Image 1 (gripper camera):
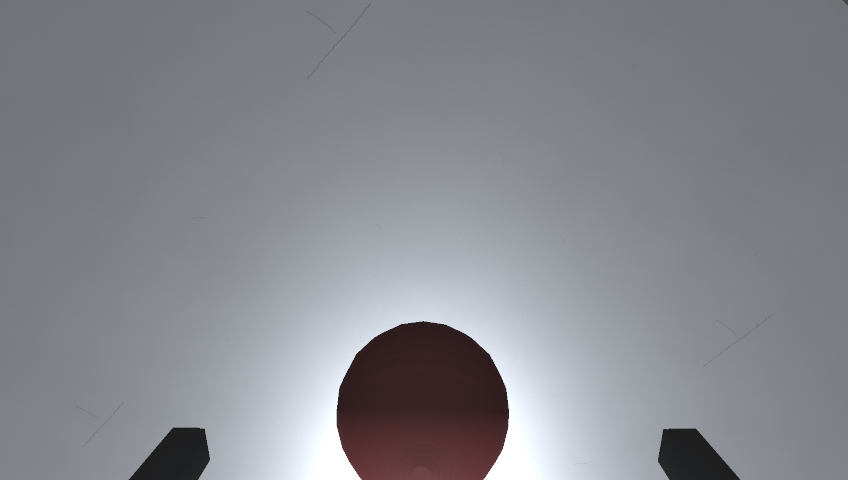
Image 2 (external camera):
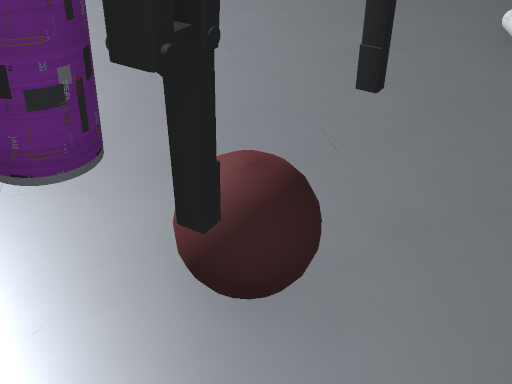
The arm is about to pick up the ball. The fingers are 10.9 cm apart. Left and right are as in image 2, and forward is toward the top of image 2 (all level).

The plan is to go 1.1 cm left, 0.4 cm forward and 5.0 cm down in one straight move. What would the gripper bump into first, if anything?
Nothing
